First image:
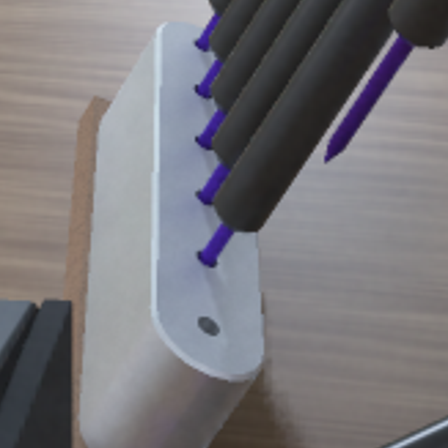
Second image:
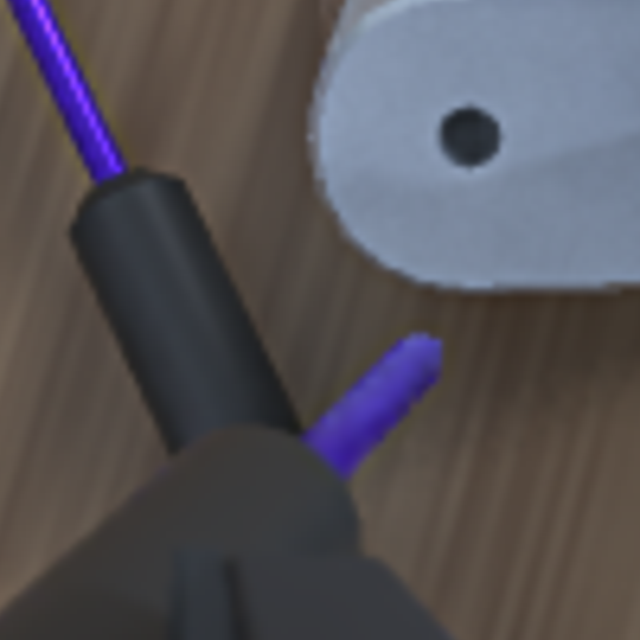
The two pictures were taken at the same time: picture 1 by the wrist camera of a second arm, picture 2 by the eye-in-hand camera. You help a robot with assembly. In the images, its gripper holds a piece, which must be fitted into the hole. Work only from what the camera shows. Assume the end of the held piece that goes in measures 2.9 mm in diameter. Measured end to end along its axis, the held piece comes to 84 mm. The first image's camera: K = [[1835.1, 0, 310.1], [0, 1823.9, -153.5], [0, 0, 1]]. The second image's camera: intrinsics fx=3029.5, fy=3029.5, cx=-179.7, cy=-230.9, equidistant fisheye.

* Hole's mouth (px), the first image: (208, 326)
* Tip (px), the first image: (324, 162)
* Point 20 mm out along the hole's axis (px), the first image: (268, 237)
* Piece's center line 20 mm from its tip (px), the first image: (382, 76)
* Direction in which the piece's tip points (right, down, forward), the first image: [-0.42, 0.73, 0.53]
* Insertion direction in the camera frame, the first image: [-0.49, 0.80, 0.35]
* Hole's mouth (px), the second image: (469, 137)
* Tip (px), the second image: (436, 341)
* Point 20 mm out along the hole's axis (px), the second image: (453, 233)
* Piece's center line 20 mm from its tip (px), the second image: (331, 452)
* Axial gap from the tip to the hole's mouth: 36.6 mm
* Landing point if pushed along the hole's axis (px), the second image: (468, 148)
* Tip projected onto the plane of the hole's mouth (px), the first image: (212, 328)

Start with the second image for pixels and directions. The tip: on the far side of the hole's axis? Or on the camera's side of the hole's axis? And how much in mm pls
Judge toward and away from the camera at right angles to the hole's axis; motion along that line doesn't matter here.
0.7 mm to the far side

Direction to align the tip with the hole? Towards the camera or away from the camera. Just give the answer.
Towards

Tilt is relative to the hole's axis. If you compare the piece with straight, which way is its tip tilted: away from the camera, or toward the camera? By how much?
Away from the camera, 2.6 degrees

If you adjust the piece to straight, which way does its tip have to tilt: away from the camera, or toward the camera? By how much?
Toward the camera, 2.6 degrees

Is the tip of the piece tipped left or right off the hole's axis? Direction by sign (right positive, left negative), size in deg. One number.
11.6

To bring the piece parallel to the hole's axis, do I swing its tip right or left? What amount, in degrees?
11.6° left
